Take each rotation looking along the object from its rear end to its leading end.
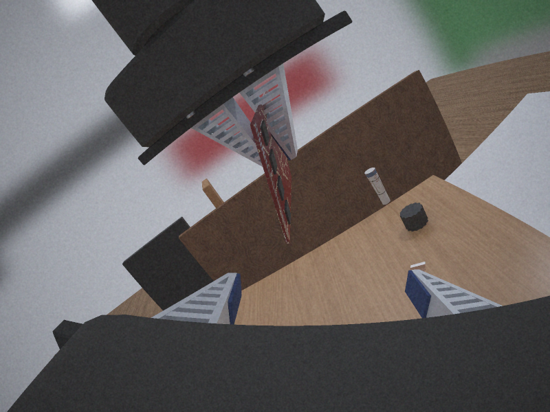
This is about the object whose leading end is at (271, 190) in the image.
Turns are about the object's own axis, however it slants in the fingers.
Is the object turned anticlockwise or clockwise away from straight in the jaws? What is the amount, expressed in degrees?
20° anticlockwise
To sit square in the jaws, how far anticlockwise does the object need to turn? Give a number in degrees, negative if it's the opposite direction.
-20
